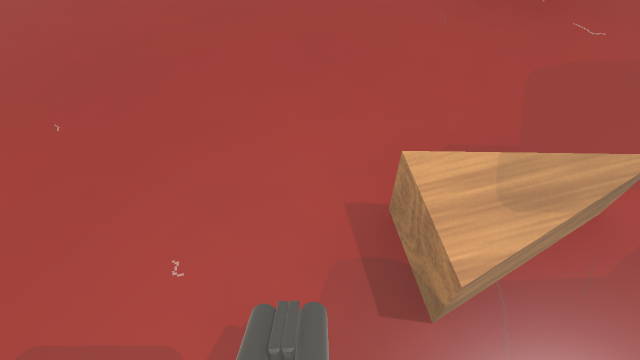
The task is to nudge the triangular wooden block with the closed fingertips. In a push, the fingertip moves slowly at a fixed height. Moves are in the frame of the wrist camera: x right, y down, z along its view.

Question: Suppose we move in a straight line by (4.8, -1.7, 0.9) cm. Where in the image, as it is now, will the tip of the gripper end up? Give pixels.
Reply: (474, 259)

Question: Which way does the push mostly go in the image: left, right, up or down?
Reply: right

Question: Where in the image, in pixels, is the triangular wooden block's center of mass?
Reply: (491, 221)

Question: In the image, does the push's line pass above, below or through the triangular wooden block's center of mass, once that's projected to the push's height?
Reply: Below it

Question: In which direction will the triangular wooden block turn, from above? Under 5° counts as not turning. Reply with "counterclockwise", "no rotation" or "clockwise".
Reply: counterclockwise

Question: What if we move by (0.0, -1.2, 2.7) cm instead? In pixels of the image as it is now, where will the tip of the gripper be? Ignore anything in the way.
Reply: (297, 264)

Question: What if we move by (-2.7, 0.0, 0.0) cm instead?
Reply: (179, 335)

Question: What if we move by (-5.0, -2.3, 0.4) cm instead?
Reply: (92, 237)
